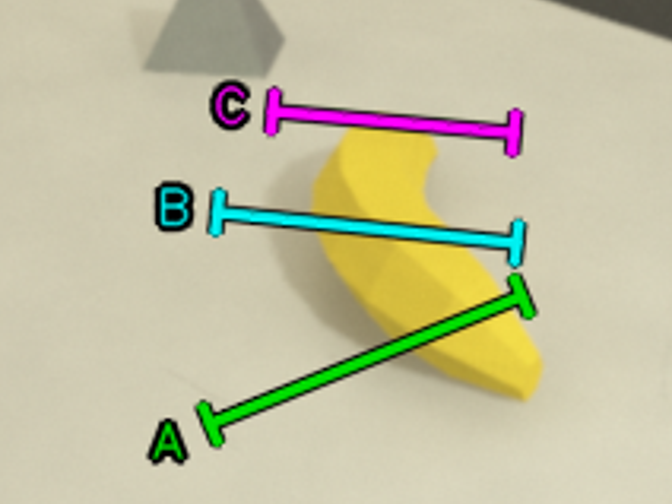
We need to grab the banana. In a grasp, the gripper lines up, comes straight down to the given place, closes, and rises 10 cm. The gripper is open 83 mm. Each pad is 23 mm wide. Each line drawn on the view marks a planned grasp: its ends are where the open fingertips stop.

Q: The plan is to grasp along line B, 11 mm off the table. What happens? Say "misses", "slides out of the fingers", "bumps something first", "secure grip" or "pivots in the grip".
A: secure grip
